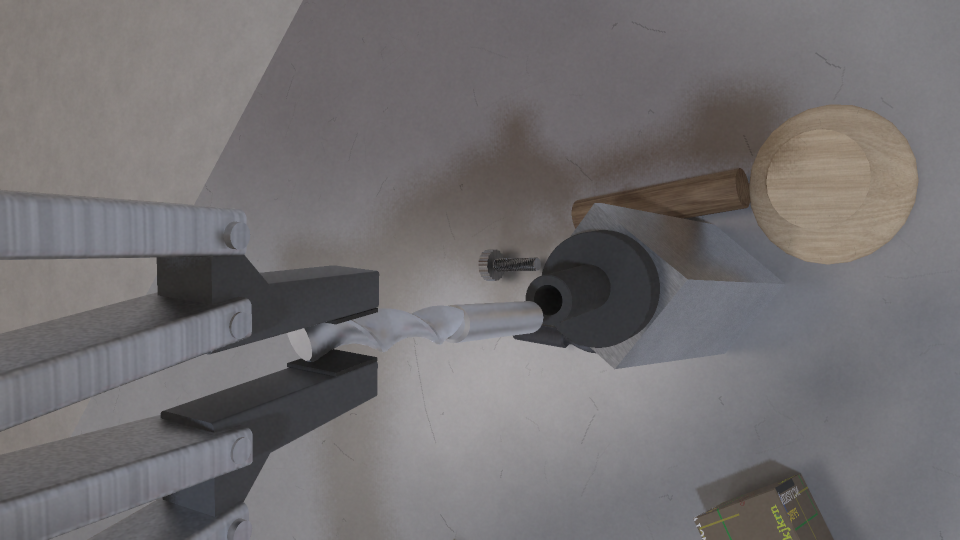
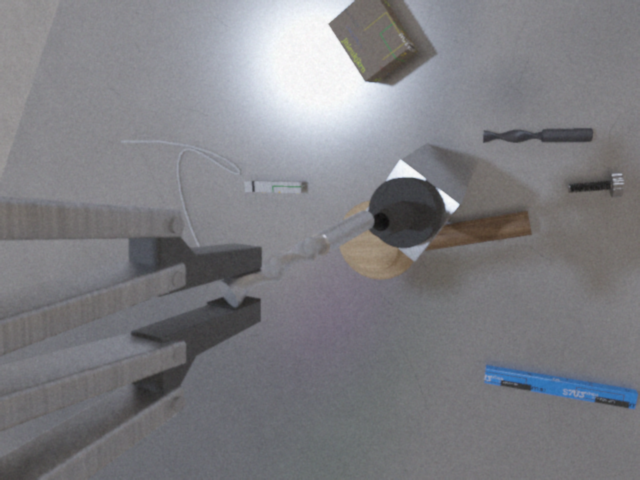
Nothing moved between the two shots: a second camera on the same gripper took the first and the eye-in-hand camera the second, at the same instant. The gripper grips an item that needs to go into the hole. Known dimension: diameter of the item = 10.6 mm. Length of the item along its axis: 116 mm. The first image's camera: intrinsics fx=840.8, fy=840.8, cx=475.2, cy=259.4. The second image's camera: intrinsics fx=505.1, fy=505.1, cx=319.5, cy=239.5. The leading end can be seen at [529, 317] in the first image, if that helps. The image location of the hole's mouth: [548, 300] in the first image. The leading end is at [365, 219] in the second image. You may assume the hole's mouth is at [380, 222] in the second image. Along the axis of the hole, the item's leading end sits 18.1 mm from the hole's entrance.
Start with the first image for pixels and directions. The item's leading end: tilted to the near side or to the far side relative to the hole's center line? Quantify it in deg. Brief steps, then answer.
If it were straight, the item would be seen about 26° from end-on
It's seen about 24° from end-on
Its rear end leans 26 - 24 = 2° to the near side, so its leading end points to the far side
So: 2 degrees to the far side
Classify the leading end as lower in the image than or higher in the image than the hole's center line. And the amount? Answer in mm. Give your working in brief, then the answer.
Leading end at [529, 317], hole at [548, 300]
Gap along the axis ≈ 18.1 mm
Pushed straight in, it lands at [551, 309]
Its miss has a component of 9.9 px toward the bottom of the picture
Scale that way ≈ 2.88 px/mm
Offset = 9.9 / 2.88 = 3.4 mm
So: 3.4 mm lower
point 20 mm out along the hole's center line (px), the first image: [523, 307]
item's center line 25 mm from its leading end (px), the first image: [495, 320]
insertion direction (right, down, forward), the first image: [0.47, -0.09, 0.88]
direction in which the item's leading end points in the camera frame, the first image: [0.47, 0.02, 0.88]
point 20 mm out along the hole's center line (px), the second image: [366, 226]
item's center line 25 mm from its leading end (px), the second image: [345, 230]
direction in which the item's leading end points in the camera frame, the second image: [0.47, -0.25, 0.84]
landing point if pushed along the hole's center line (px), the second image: [378, 216]
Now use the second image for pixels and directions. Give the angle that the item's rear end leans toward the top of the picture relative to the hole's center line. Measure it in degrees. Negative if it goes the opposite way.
-6
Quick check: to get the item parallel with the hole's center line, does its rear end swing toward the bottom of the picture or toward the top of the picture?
up
